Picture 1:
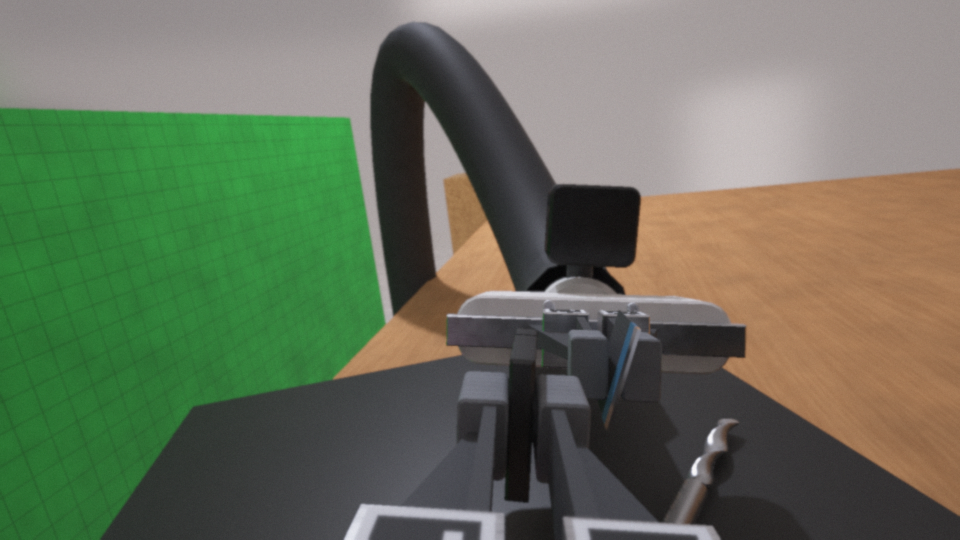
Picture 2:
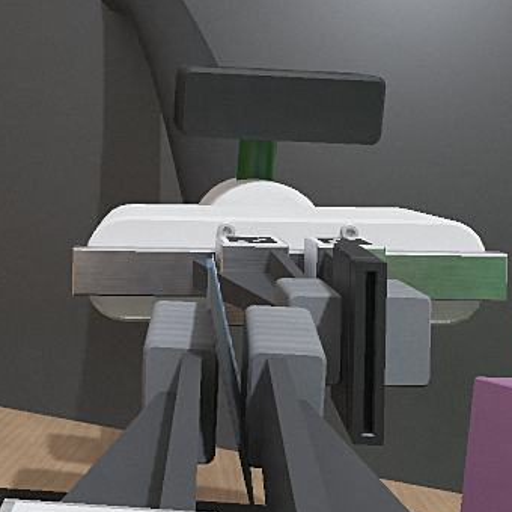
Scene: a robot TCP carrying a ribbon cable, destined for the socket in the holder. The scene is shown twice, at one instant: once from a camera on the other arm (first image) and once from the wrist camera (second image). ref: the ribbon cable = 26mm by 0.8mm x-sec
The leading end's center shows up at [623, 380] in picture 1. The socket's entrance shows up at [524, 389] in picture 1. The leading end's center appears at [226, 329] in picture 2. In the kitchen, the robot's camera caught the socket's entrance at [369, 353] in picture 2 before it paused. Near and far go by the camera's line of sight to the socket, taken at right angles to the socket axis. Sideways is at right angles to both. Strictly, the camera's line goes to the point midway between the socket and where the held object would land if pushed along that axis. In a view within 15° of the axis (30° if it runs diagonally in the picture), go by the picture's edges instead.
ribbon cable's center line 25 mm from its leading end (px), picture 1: [610, 356]
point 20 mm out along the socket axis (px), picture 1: [527, 362]
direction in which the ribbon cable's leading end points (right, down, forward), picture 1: [-0.13, 0.07, -0.99]
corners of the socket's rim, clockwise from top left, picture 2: [366, 272], [375, 272], [372, 434], [363, 434]
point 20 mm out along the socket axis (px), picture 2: [399, 392]
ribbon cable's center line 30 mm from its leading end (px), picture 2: [230, 403]
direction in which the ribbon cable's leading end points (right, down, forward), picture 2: [0.06, -0.09, 0.99]
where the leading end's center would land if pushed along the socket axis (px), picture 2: [226, 328]
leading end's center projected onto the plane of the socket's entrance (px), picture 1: [624, 382]

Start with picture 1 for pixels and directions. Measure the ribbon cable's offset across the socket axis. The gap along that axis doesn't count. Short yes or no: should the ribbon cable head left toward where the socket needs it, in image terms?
Yes

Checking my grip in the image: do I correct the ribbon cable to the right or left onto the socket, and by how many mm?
Left, 24 mm

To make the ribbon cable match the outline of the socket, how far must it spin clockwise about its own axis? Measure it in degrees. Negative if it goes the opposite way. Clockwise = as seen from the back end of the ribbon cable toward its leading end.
13

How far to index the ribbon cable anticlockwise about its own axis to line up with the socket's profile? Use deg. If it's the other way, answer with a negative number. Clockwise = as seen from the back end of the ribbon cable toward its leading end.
-13

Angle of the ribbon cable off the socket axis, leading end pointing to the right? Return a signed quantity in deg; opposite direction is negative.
1

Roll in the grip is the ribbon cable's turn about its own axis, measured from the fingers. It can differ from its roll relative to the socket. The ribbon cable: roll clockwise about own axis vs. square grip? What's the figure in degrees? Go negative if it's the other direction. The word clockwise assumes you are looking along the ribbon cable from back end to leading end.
-14

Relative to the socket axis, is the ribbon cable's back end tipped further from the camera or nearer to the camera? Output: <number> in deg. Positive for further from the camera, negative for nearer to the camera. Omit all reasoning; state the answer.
4

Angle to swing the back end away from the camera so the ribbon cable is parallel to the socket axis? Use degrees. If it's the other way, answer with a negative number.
-4
